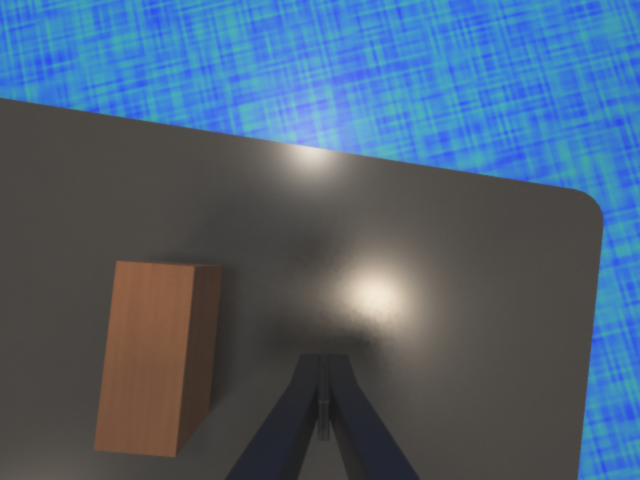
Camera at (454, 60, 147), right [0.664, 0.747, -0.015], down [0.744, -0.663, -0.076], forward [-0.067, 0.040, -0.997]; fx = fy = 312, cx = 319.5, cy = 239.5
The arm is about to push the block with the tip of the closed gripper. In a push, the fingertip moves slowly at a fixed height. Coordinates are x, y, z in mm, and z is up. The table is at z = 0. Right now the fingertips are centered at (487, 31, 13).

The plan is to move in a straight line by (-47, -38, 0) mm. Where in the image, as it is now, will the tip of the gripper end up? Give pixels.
(183, 343)

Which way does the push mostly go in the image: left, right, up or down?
left

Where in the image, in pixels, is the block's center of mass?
(167, 345)

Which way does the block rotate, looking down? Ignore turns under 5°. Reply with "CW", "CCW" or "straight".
straight
